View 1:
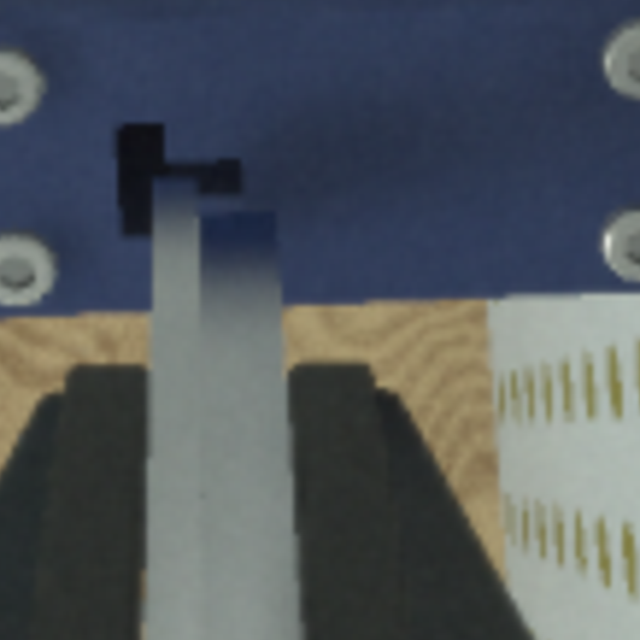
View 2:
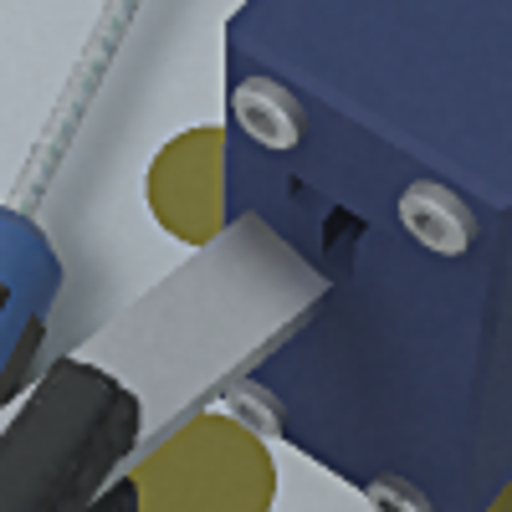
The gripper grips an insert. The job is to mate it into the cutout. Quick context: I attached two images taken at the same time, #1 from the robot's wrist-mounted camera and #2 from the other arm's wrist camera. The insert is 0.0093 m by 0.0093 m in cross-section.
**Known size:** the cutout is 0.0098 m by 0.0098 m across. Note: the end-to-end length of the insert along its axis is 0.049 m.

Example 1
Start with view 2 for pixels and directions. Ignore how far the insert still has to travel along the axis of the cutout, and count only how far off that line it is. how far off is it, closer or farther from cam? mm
farther, 3.2 mm
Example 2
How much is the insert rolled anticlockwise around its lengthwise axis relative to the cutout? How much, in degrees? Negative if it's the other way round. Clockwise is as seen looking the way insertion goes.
-2
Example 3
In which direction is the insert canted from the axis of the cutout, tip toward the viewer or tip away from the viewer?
toward
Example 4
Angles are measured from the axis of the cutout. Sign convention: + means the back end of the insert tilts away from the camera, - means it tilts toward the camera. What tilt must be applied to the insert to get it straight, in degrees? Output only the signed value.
-3
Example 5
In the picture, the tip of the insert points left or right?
right
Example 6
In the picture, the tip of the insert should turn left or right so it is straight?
left
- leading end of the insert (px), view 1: (215, 226)
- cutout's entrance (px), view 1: (180, 180)
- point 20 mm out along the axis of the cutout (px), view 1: (177, 310)
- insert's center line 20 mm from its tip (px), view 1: (219, 410)
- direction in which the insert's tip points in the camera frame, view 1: [-0.02, -0.45, 0.90]
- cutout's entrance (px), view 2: (339, 237)
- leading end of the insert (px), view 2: (287, 274)
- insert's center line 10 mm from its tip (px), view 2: (196, 349)
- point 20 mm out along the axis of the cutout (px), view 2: (188, 417)
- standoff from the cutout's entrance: 3.9 mm
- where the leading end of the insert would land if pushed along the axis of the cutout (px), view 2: (316, 240)
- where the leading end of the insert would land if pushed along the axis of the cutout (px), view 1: (214, 203)
